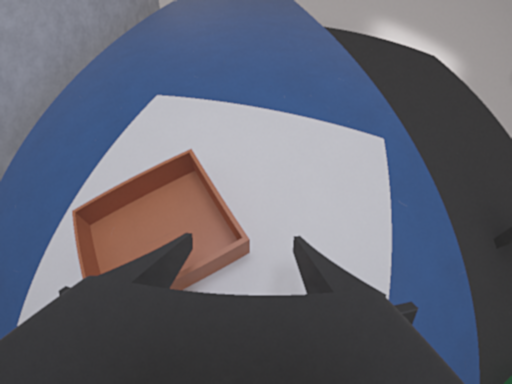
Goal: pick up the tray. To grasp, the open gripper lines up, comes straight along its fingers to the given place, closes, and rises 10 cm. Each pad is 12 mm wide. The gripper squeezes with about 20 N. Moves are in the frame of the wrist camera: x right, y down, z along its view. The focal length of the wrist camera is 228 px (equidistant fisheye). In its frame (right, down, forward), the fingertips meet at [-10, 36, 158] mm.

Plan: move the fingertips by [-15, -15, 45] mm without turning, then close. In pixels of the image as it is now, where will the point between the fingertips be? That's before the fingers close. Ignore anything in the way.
[229, 215]

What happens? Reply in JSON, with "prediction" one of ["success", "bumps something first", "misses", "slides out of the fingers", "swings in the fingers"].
{"prediction": "success"}

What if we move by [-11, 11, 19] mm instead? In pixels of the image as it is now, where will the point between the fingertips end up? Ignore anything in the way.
[230, 251]

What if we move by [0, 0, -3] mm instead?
[242, 243]

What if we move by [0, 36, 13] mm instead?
[243, 282]

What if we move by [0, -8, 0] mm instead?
[242, 231]
